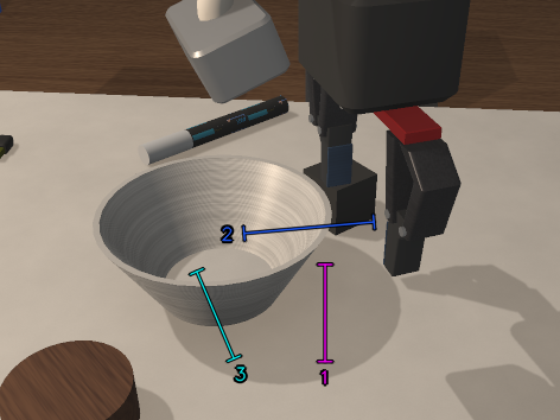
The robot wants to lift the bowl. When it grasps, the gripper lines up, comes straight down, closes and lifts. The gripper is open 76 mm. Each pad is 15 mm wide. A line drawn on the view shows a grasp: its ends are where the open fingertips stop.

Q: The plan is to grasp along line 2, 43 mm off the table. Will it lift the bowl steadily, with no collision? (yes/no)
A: no
